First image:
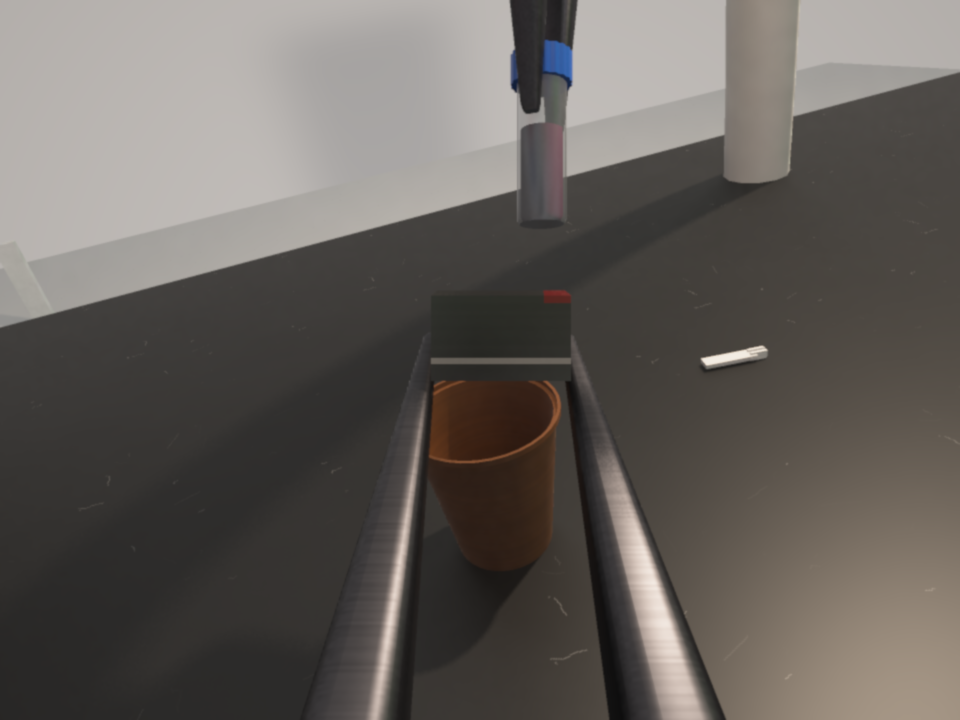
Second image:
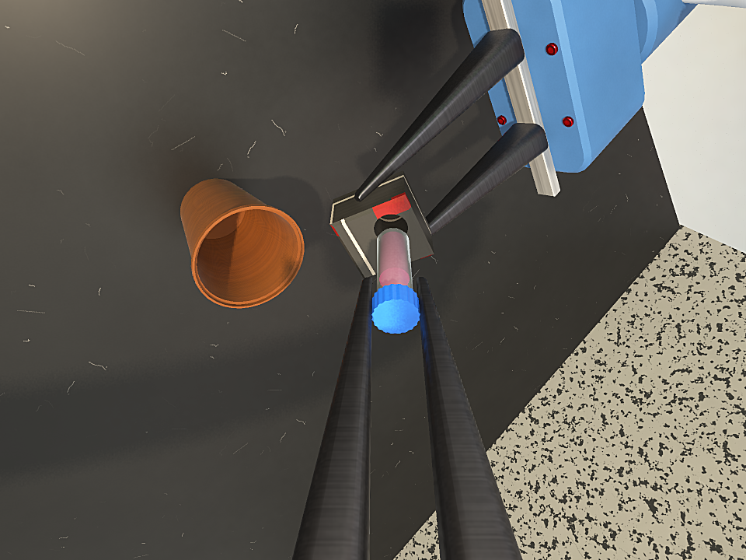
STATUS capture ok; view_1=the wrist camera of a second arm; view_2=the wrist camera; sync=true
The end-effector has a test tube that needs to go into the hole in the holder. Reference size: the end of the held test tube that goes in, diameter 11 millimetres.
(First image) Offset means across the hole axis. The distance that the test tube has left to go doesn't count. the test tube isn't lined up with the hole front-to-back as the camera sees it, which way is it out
forward, toward the camera
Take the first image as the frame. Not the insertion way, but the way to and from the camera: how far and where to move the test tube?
2.2 mm farther from the camera
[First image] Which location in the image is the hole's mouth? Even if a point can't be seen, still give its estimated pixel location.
x=518, y=294
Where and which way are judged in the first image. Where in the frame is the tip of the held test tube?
x=541, y=224
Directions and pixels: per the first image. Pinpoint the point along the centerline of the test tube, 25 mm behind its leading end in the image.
x=541, y=112
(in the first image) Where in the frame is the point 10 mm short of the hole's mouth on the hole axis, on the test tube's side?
x=518, y=250
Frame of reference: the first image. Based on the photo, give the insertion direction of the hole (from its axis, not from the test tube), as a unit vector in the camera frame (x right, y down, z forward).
[0.00, 1.00, -0.01]
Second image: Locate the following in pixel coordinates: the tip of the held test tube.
x=392, y=240
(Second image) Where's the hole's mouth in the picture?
x=390, y=228
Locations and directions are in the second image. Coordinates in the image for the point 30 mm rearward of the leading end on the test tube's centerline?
x=395, y=299
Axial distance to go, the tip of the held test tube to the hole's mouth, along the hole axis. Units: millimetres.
15.4 mm
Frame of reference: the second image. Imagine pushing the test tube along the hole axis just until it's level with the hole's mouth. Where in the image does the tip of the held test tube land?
x=391, y=215
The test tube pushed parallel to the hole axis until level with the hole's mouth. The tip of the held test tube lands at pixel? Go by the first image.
x=541, y=293
